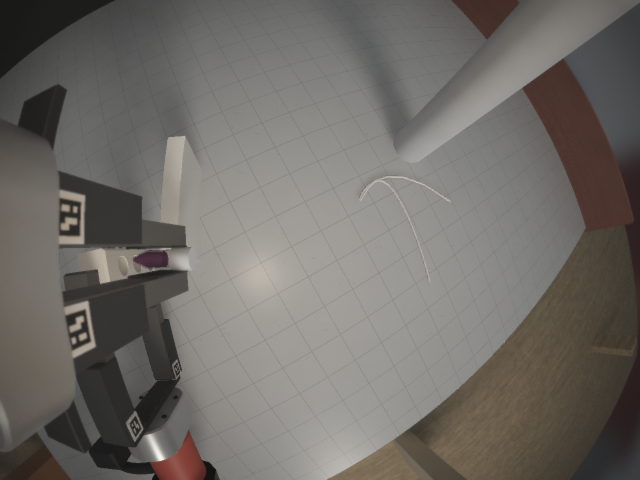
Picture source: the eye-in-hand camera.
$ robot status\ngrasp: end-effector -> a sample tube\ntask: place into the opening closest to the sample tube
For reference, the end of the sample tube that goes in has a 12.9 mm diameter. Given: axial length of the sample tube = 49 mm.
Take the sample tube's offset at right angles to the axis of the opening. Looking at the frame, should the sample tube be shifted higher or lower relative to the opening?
Lower
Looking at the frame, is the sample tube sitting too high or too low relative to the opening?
Too high
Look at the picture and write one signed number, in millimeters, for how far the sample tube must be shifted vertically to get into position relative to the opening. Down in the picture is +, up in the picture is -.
+3.0 mm
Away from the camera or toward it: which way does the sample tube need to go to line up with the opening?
away
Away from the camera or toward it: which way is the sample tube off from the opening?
toward
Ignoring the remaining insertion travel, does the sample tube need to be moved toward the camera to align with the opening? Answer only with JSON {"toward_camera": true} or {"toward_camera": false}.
{"toward_camera": false}
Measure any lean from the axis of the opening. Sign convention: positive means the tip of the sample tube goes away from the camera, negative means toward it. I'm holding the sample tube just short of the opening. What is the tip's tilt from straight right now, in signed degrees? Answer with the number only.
6
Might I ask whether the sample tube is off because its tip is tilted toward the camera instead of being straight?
No
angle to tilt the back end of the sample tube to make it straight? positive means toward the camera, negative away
-6°
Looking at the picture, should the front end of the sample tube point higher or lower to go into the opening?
lower
